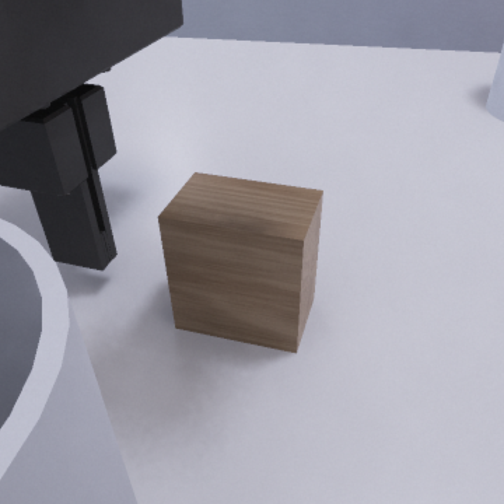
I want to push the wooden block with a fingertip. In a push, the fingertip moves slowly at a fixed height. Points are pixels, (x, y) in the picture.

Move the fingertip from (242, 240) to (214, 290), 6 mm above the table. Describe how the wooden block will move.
It slides, and turns counterclockwise by about 20° (seen from above).
